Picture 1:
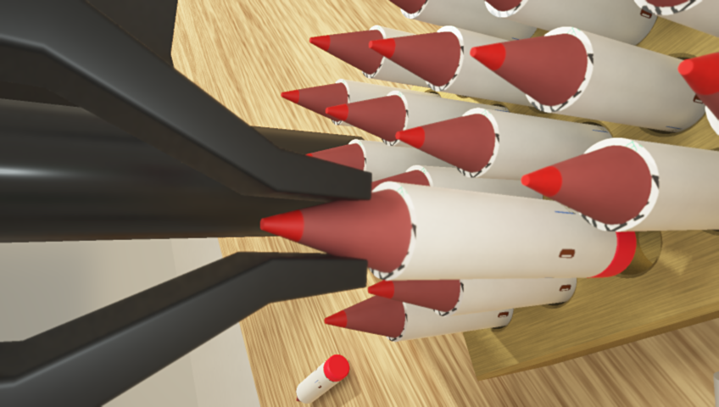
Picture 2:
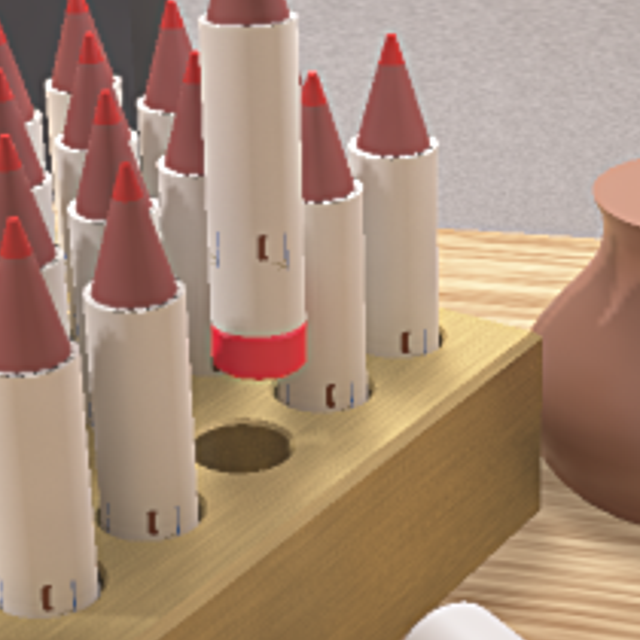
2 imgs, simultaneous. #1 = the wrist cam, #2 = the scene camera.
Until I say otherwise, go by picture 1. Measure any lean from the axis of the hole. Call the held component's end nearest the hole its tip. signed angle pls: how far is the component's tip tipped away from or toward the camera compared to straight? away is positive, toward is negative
+2.4°
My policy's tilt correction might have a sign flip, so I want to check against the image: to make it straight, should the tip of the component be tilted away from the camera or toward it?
The tip should be tilted toward the camera.
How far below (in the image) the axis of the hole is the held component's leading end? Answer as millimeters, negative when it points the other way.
0.4
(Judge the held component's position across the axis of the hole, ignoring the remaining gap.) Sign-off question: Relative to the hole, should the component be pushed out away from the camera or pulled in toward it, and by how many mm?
Out away from the camera, 5.0 mm
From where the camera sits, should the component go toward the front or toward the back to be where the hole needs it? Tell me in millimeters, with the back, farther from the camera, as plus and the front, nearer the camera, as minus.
+5.0 mm
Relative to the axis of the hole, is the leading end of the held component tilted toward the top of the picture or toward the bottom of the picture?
down
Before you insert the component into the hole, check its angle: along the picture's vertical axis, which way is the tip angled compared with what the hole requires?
Down
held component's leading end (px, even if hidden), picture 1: [603, 241]
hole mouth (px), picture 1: [623, 239]
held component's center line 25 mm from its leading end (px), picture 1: [540, 238]
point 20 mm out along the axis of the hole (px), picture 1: [577, 241]
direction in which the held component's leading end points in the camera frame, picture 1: [0.85, 0.07, 0.53]
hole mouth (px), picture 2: [240, 444]
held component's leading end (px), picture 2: [259, 363]
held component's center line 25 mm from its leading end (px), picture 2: [255, 242]
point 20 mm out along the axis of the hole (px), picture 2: [236, 353]
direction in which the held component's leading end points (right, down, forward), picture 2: [0.07, 0.96, 0.26]
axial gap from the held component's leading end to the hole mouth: 16.6 mm
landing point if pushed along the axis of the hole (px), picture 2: [263, 438]
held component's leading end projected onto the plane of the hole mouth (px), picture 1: [640, 240]
